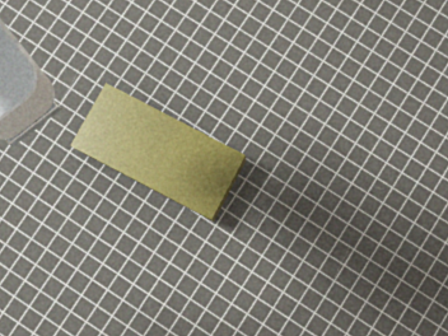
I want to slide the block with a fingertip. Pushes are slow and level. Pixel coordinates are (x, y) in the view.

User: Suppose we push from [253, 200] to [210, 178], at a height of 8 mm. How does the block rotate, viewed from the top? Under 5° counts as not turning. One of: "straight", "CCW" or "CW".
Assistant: straight
